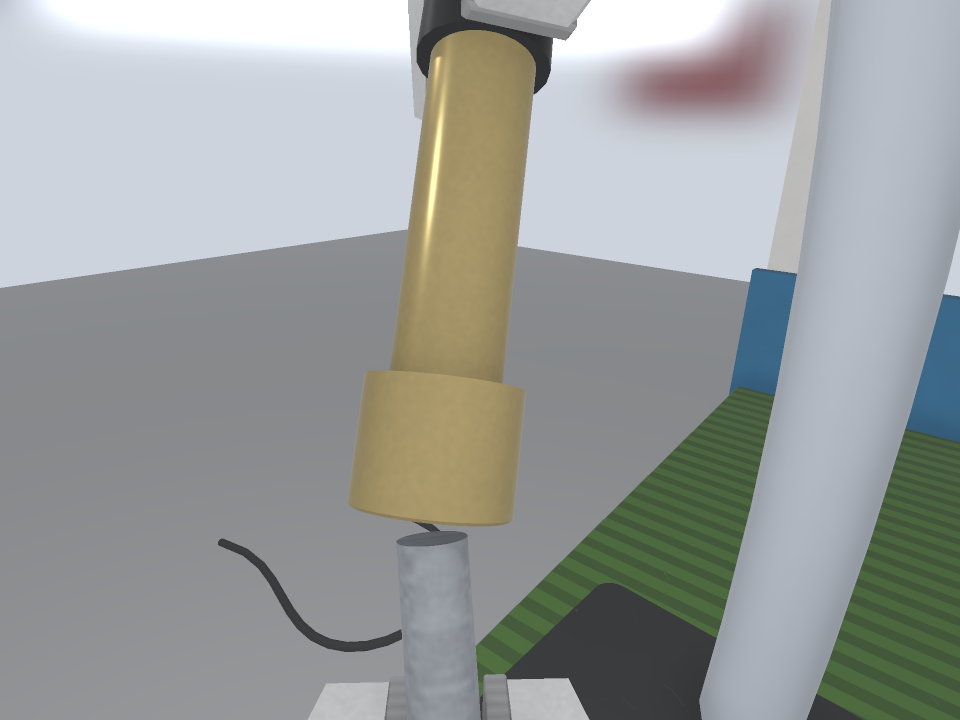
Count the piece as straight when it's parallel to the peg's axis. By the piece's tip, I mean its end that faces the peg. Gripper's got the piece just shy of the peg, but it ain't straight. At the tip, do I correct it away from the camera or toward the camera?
Away
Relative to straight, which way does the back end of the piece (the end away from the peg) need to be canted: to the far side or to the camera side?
Camera side
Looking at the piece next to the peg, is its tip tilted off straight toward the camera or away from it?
Its tip is tilted off toward the camera.
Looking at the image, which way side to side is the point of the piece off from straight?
Left
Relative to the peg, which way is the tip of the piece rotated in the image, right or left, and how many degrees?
Left, 11 degrees
